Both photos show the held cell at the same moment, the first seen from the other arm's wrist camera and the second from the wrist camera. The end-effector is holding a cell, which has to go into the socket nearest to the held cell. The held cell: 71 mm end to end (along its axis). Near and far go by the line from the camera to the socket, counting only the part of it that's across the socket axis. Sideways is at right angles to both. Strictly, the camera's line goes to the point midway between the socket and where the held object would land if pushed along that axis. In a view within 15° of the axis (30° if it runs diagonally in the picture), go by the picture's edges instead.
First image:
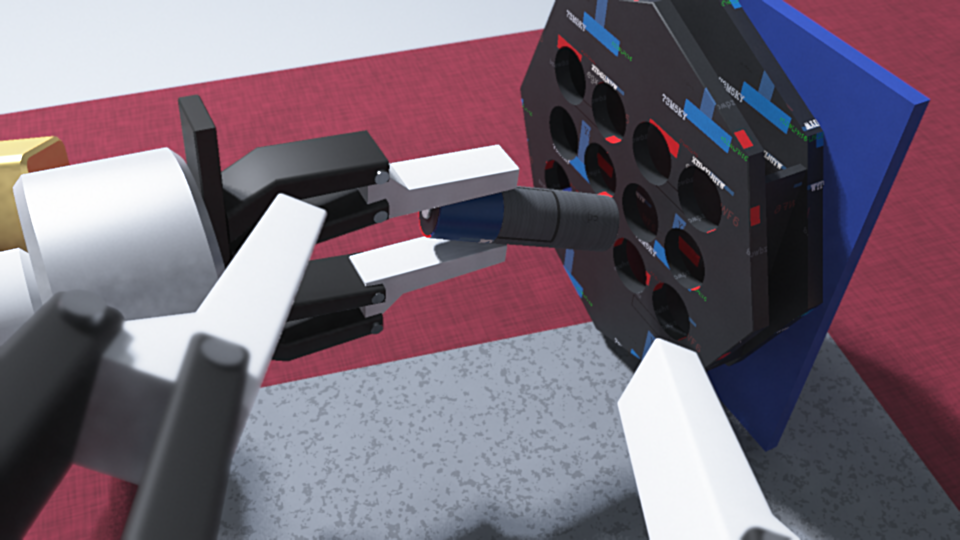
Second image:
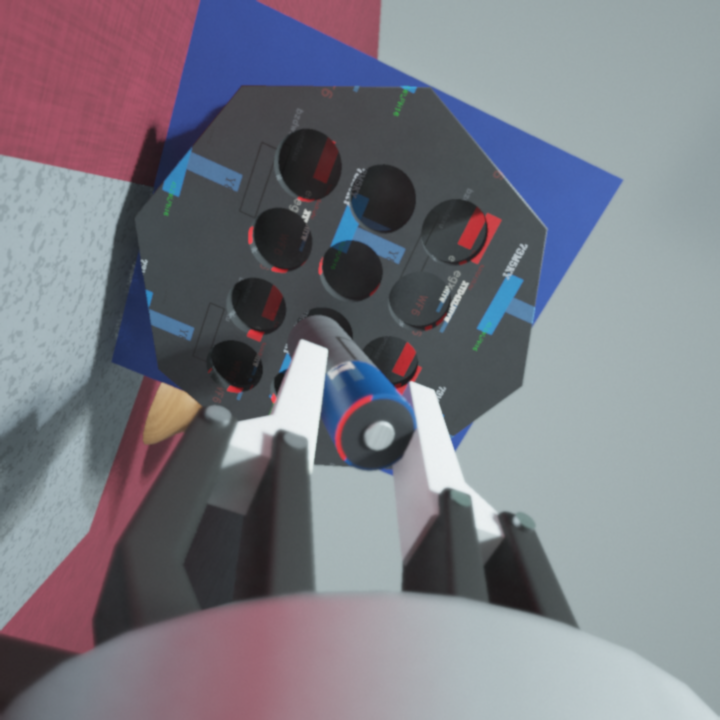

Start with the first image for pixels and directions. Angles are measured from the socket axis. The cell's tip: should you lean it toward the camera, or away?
toward
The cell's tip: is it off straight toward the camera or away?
Away, by 6°.
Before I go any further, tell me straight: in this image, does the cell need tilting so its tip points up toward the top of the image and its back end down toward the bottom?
Yes
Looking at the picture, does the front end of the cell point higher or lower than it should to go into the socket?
lower
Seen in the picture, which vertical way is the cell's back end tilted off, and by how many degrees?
Up, 20°
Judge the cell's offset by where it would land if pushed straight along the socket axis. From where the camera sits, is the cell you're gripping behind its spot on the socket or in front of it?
Behind
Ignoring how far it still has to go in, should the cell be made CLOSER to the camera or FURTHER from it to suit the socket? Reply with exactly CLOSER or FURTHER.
CLOSER
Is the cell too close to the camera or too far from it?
Too far
